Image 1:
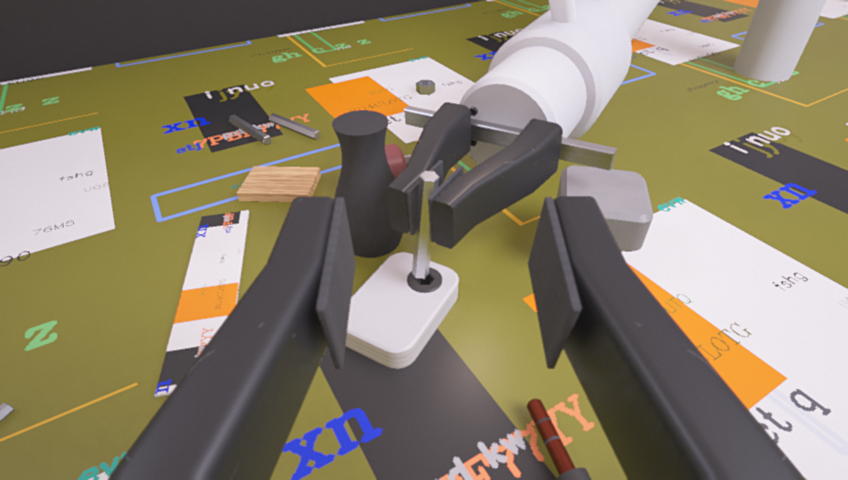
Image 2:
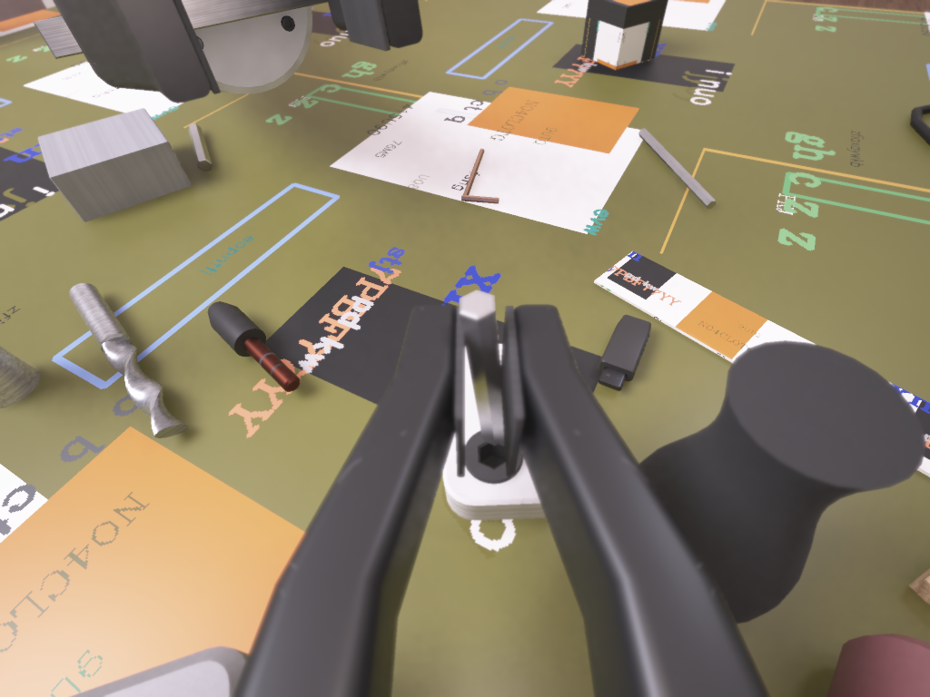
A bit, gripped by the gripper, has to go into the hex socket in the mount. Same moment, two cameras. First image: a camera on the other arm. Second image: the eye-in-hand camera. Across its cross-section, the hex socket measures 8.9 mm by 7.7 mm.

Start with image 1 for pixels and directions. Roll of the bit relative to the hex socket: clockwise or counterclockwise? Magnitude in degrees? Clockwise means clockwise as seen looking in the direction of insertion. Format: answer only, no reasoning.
clockwise, 1°
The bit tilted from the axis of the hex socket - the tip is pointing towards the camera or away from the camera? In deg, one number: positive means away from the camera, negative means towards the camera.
0
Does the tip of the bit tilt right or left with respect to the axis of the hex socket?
left
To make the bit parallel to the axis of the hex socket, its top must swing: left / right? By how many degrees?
left, 5°
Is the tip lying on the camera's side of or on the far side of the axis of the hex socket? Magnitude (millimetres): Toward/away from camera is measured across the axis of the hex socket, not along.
camera's side, 2.5 mm
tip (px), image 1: (420, 273)
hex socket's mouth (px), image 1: (424, 278)
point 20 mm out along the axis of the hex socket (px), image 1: (424, 247)
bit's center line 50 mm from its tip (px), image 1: (428, 185)
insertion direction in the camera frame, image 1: [0.01, 0.77, 0.64]
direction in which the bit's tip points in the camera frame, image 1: [-0.07, 0.77, 0.64]
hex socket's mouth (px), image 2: (493, 453)
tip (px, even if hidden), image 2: (494, 433)
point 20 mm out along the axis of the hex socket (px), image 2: (493, 416)
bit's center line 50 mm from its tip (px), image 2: (479, 318)
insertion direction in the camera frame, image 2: [0.04, 0.65, 0.76]
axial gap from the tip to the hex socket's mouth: 5.6 mm
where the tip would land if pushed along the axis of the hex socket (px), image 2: (494, 443)
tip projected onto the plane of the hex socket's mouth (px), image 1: (420, 282)
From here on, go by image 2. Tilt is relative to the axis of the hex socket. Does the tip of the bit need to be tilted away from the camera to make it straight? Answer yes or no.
no
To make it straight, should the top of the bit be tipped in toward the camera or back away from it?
It should be tipped 3 degrees back away from the camera.
